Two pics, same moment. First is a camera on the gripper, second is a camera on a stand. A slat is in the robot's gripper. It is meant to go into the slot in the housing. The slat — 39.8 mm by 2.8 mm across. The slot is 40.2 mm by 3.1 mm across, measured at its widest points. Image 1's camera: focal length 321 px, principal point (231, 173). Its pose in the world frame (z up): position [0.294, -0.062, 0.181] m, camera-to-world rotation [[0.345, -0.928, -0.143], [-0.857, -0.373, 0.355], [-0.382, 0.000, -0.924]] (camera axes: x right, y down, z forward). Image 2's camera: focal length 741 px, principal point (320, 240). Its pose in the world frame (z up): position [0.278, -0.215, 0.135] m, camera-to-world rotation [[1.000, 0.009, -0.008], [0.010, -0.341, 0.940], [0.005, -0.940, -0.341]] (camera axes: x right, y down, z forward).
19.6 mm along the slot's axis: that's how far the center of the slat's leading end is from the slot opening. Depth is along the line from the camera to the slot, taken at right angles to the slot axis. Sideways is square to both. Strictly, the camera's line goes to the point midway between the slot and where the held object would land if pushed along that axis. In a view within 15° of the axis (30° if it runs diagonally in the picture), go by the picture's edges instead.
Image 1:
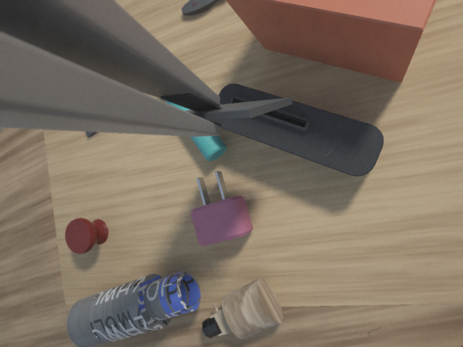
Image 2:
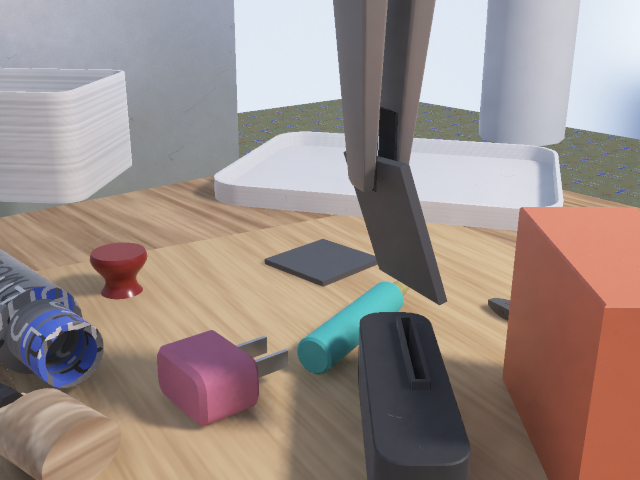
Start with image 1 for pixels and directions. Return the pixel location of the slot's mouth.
(267, 112)
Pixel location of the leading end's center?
(249, 104)
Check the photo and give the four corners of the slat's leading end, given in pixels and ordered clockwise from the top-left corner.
(210, 105), (292, 97), (292, 104), (211, 111)
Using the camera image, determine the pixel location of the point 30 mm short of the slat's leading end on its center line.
(214, 113)
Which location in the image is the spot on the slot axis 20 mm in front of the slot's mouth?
(254, 103)
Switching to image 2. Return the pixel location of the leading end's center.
(410, 284)
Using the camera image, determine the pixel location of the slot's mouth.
(412, 345)
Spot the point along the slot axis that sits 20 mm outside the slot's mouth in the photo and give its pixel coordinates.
(415, 286)
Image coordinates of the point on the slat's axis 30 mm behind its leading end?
(384, 194)
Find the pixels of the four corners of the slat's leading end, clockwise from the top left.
(379, 270), (386, 266), (447, 301), (439, 305)
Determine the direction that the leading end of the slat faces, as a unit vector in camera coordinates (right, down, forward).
[0.30, 0.90, 0.32]
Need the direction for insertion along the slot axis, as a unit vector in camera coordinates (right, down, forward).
[-0.01, 0.94, 0.34]
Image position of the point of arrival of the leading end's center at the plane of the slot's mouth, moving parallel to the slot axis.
(408, 341)
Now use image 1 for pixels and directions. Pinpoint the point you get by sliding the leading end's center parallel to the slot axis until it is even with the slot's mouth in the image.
(262, 112)
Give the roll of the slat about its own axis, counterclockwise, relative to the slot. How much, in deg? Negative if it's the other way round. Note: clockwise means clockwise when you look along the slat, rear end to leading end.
21
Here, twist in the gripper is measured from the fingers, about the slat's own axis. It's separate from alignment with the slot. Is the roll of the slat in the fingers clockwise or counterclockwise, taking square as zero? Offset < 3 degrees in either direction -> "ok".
ok
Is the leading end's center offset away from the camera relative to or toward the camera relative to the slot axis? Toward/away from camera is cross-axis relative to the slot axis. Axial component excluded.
away
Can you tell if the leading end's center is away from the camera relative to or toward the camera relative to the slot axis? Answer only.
away
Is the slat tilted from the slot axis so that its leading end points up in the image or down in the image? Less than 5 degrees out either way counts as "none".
up
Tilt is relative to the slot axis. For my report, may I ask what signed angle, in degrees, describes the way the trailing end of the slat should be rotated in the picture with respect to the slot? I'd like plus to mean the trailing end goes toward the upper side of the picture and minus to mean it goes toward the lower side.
+17°
